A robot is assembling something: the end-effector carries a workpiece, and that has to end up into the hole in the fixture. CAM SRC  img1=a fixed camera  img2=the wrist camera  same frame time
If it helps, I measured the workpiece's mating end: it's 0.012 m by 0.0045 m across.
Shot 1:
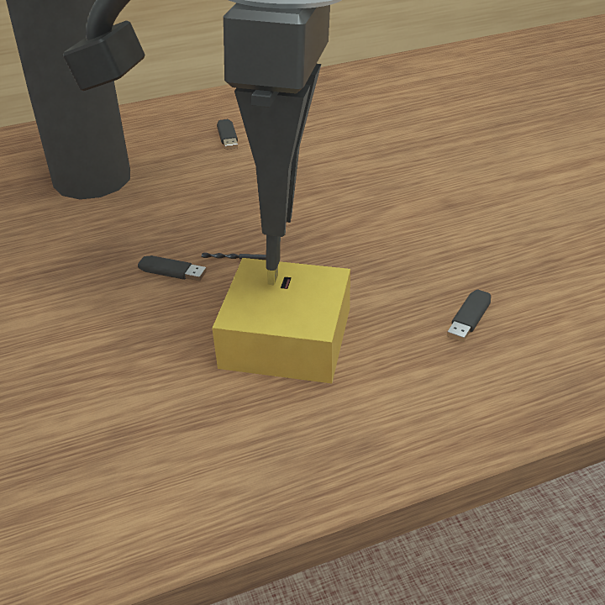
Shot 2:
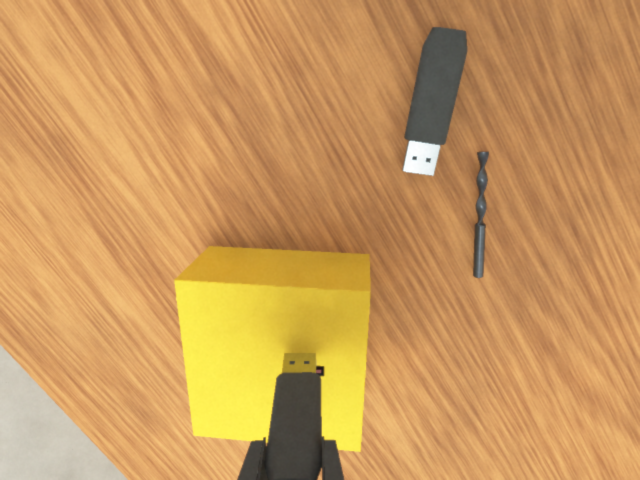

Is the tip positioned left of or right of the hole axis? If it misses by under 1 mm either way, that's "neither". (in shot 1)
Left
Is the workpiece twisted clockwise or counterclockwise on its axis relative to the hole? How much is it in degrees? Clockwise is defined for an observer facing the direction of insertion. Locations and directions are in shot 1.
Counterclockwise, 1°
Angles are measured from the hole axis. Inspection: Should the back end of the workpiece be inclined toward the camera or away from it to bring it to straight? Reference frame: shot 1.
The back end should be inclined 5° toward the camera.
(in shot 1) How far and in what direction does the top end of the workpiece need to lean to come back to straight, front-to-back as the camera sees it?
5° toward the camera
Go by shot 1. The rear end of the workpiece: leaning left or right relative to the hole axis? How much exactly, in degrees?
Right, 4°
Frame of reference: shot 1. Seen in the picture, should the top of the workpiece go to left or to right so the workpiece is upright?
left
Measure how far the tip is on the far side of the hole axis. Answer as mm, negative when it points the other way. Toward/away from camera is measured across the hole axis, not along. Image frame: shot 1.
-0.6
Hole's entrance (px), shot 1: (285, 282)
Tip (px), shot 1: (272, 280)
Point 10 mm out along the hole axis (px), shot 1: (285, 270)
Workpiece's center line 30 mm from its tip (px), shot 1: (273, 240)
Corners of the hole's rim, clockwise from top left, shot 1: (284, 276), (291, 277), (287, 289), (280, 288)
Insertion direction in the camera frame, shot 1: [0.03, 0.76, 0.65]
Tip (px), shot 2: (300, 357)
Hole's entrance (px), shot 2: (308, 370)
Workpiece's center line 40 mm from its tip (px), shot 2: (294, 449)
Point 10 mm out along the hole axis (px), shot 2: (305, 387)
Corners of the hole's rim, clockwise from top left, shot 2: (292, 363), (324, 366), (324, 376), (292, 374)
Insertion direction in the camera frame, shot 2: [0.10, -0.34, 0.94]
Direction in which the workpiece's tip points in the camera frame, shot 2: [0.00, -0.38, 0.93]
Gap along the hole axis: 3.3 mm
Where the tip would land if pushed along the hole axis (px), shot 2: (301, 352)
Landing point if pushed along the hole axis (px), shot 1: (273, 284)
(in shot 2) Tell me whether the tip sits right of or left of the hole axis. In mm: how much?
Left, 4.2 mm
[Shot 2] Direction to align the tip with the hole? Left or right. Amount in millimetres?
Right, 4.2 mm
